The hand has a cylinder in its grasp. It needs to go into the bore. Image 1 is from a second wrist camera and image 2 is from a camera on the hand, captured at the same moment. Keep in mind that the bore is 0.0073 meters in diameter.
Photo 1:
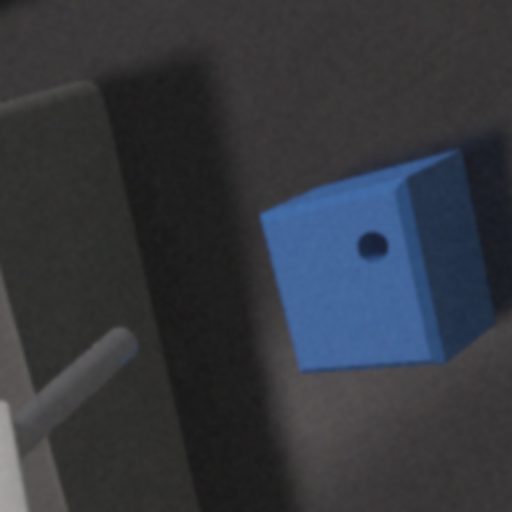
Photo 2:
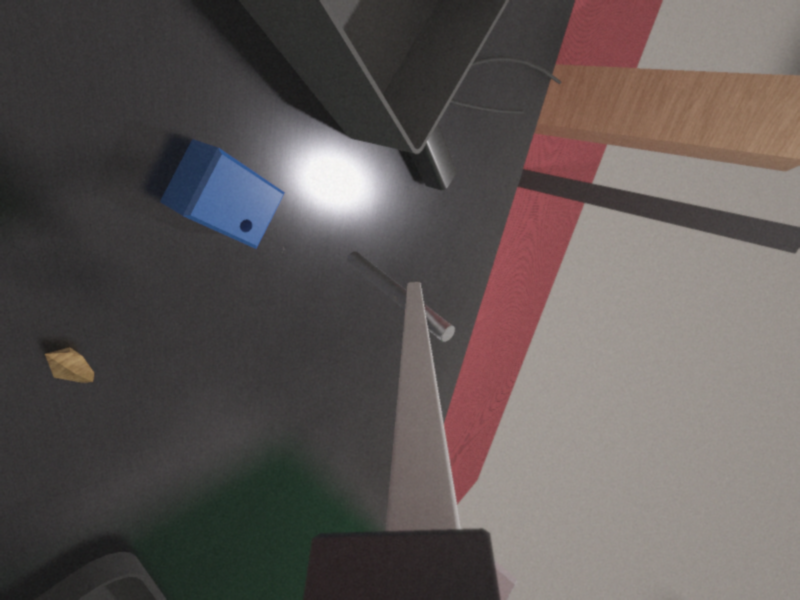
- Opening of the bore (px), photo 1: (372, 247)
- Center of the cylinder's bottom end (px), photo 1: (123, 342)
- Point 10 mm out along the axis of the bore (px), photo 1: (349, 260)
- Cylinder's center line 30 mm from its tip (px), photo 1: (37, 419)
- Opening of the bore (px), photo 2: (246, 225)
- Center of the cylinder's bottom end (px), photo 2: (353, 257)
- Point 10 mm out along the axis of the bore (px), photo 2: (256, 231)
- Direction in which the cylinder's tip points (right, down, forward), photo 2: [-0.61, -0.50, 0.62]
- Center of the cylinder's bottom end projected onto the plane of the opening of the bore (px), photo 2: (261, 214)
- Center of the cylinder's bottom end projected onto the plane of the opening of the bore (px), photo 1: (328, 234)
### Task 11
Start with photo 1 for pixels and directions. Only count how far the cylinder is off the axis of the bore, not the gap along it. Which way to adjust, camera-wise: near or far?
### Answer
Near.
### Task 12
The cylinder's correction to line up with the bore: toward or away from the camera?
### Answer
Toward
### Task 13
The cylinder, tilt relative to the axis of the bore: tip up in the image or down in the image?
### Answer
Up
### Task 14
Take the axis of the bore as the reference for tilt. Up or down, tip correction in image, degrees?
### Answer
Down 9°
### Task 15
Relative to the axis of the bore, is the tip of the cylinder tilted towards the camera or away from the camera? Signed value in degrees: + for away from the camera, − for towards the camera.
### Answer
7
